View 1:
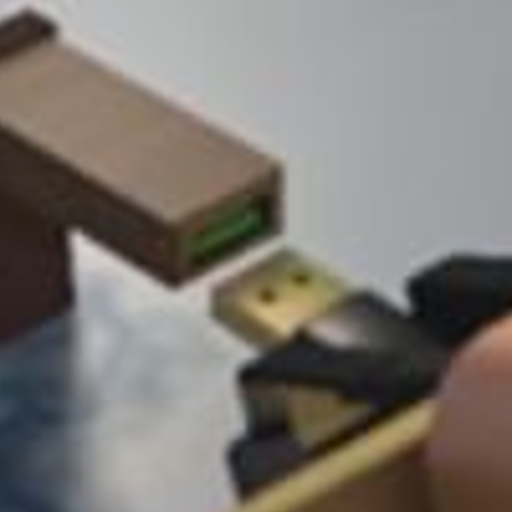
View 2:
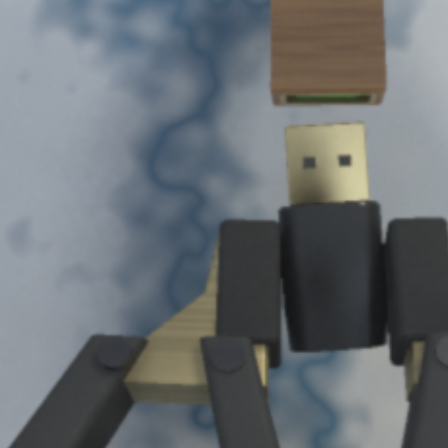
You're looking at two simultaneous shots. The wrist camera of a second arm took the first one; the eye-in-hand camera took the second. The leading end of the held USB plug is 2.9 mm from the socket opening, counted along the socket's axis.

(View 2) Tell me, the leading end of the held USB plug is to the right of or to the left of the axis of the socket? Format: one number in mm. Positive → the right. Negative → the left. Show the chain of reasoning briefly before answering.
Tip at (324, 125), socket at (328, 98)
Gap along the axis ≈ 2.9 mm
Pushed straight in, it lands at (323, 107)
Its miss has a component of 4.5 px to the left
Scale that way ≈ 6.67 px/mm
Offset = 4.5 / 6.67 = 0.7 mm
=> -0.7
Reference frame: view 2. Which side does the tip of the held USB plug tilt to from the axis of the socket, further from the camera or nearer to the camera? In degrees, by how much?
6° nearer
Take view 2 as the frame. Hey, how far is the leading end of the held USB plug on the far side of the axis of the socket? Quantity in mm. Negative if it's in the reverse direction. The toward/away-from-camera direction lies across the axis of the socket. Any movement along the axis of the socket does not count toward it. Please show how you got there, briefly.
View 2: tip at (324, 125), socket at (328, 98)
View 1: tip at (246, 280), socket at (231, 229)
Let g be the gap along the axis, d the offset away from view 2's camera, and s the offset to the right in view 2
s ≈ -0.7 mm
In view 2 it looks 4.1 mm out along the axis: 0.97 g + 0.24 d = 4.1
In view 1 it looks 4.0 mm across the axis (down is positive): 0.69 d - 0.72 s = 4.0
Solving: g = 3.0 mm, d = 5.1 mm
=> 5.1
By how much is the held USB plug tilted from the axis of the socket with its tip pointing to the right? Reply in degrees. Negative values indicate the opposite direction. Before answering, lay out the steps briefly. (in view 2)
Tip at (324, 125)
30 mm back along its center line: (336, 321)
If it were straight, that would be at (327, 323)
The difference has a component of 9.5 px to the right
At about 6.84 px/mm, that's 9.5 / 6.84 = 1.4 mm
Its back end leans asin(1.4 / 30) = 3° that way, so its tip points to the left
=> -3
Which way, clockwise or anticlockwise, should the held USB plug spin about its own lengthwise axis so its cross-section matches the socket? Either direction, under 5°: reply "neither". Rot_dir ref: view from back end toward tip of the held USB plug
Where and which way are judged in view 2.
neither
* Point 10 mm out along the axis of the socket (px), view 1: (293, 265)
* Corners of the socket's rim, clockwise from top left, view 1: (187, 232), (273, 187), (274, 226), (189, 271)
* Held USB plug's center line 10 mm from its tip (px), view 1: (311, 323)
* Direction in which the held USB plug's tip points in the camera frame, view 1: [-0.65, -0.52, 0.55]
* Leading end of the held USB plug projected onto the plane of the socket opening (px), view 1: (228, 269)
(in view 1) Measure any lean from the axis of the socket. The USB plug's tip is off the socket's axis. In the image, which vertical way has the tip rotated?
Up
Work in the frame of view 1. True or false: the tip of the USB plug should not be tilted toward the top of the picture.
True
